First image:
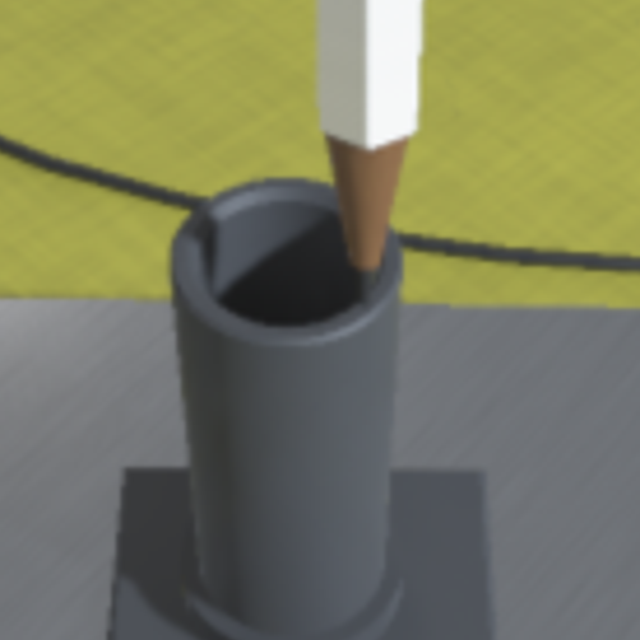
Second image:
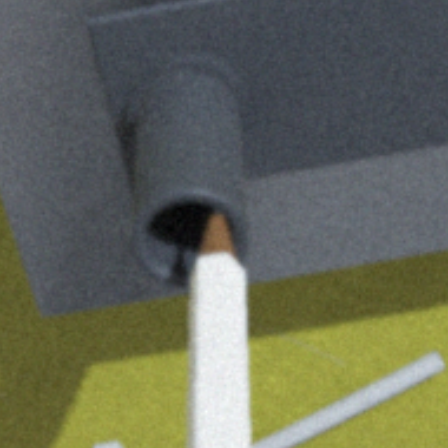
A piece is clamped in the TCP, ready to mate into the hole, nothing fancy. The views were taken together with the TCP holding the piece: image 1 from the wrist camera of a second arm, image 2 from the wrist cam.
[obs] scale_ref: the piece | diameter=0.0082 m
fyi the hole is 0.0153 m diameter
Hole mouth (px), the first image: (286, 255)
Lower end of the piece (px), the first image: (364, 302)
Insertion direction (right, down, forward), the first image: [-0.05, 0.57, 0.82]
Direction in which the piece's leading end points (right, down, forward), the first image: [-0.03, 0.59, 0.80]
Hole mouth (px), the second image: (189, 241)
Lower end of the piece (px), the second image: (216, 205)
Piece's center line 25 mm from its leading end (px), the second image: (217, 297)
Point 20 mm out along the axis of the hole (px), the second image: (190, 312)
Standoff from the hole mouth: 0.6 mm
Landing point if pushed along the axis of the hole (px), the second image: (216, 203)
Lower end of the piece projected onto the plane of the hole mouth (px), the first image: (364, 307)
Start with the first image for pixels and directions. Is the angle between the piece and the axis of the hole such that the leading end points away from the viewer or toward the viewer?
Toward
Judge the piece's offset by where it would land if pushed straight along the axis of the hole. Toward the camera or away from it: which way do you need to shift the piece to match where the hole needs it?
Away
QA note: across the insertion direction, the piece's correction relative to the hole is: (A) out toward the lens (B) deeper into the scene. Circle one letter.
B
